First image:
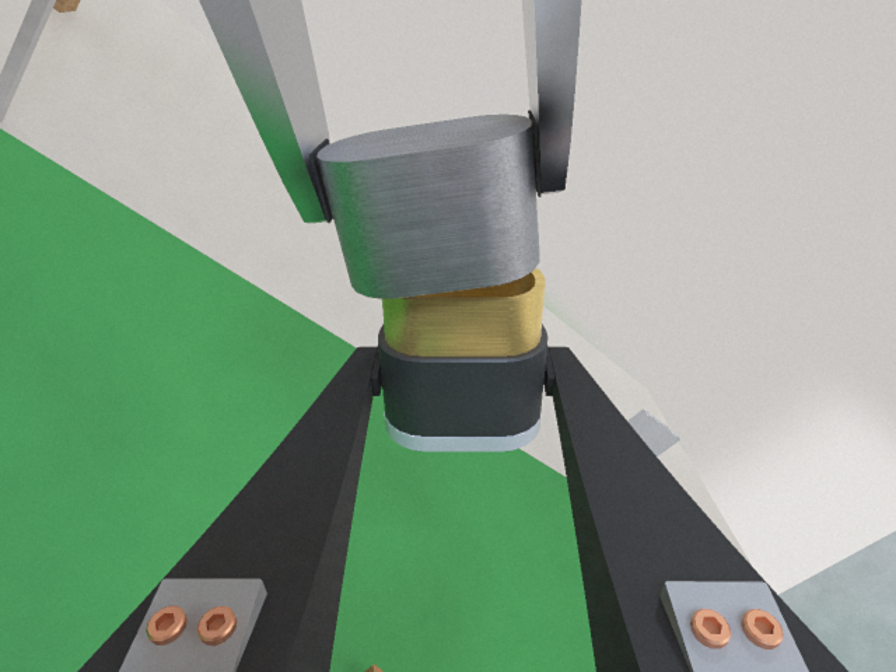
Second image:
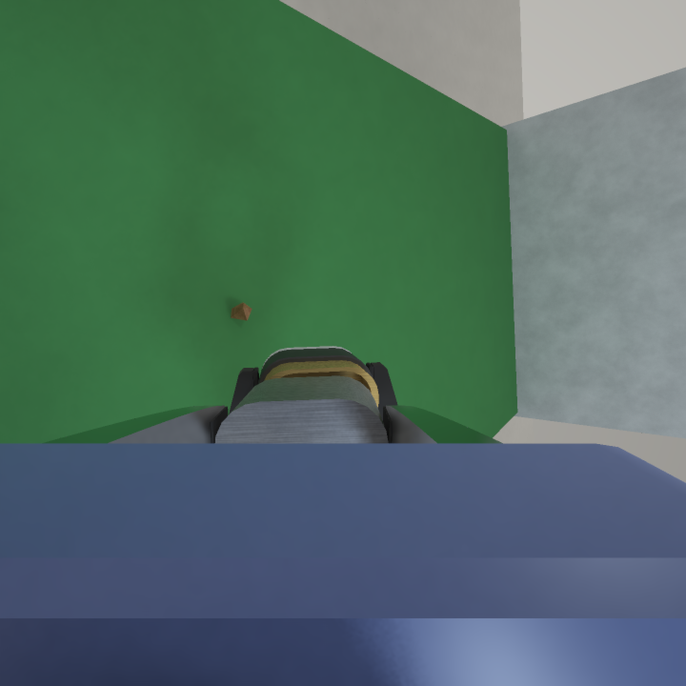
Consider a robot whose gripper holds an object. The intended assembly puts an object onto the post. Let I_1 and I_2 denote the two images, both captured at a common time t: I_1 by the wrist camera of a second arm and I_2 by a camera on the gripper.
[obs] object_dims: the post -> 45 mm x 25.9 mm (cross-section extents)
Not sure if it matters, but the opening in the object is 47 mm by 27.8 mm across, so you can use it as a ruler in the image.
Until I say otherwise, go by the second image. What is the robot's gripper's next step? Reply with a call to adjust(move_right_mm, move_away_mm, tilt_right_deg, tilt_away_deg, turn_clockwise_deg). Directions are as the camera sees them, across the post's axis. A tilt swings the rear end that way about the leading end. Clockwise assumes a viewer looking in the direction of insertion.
adjust(5.6, -3.0, 7, 1, 1)
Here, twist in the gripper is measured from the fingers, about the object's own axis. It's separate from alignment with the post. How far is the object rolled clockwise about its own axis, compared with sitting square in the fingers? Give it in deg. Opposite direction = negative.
-2
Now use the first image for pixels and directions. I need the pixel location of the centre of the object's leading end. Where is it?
(444, 266)
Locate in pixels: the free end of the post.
(462, 278)
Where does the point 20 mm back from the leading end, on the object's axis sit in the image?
(432, 191)
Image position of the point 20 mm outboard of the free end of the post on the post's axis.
(462, 207)
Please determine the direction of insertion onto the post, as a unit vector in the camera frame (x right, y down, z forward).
[0.01, 0.85, 0.53]
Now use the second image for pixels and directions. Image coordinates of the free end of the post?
(320, 401)
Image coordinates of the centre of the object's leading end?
(309, 417)
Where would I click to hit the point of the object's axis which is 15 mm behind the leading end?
(306, 431)
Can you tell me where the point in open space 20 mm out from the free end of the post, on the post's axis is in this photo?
(326, 416)
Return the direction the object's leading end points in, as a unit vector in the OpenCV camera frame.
[0.00, -0.13, 0.99]
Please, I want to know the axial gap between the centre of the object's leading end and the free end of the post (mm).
5
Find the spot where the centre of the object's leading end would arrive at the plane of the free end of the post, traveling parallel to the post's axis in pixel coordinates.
(308, 413)
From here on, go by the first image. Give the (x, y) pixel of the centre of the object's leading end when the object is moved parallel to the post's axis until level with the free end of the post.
(445, 285)
